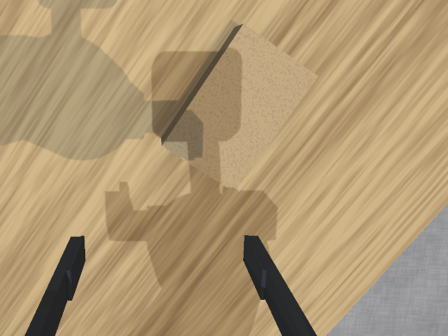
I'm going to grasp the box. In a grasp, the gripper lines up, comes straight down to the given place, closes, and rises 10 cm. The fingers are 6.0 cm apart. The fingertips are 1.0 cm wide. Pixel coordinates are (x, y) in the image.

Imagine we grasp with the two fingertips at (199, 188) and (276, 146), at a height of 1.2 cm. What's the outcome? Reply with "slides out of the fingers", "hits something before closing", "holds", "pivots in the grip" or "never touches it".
slides out of the fingers
